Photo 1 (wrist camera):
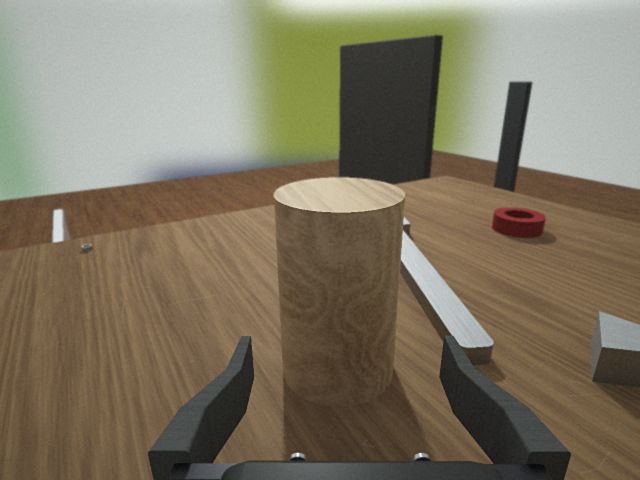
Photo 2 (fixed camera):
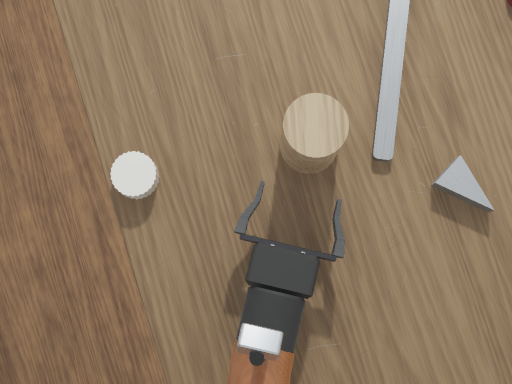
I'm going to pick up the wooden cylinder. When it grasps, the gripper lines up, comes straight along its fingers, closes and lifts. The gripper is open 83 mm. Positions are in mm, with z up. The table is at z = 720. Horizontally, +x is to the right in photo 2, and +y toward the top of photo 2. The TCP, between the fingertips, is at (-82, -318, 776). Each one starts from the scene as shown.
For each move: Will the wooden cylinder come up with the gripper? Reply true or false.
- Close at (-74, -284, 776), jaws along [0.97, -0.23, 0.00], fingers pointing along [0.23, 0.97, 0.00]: false
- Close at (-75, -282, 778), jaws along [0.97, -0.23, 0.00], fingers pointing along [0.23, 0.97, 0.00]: false
